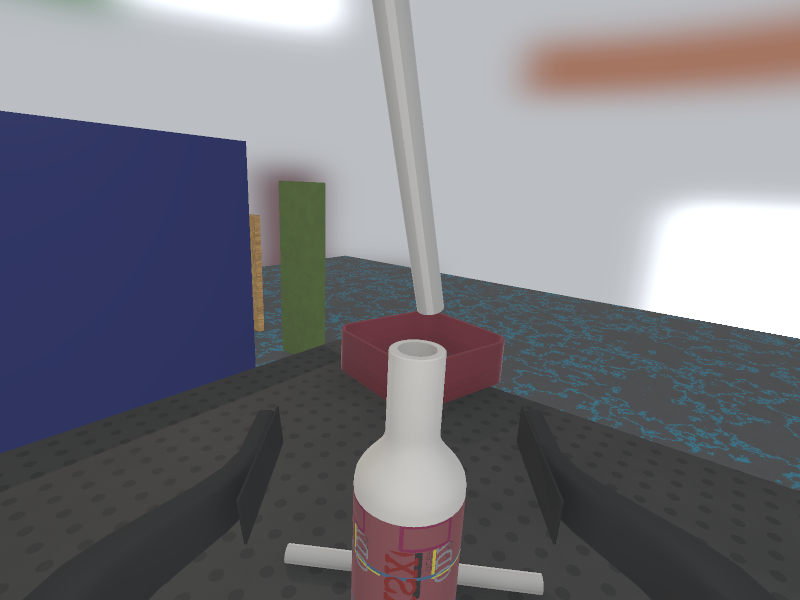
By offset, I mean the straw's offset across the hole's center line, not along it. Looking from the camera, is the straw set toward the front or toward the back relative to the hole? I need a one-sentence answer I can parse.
It is set toward the back.

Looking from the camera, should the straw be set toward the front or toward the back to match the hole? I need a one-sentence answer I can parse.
It should be set toward the front.

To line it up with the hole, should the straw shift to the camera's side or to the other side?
the camera's side

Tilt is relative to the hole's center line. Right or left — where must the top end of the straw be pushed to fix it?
It must be pushed to the right.

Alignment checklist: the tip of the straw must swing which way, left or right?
left

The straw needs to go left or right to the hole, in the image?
Left

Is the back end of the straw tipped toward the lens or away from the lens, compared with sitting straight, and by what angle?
Toward the lens, 14°

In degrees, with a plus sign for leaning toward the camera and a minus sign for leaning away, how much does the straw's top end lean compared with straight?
+14°
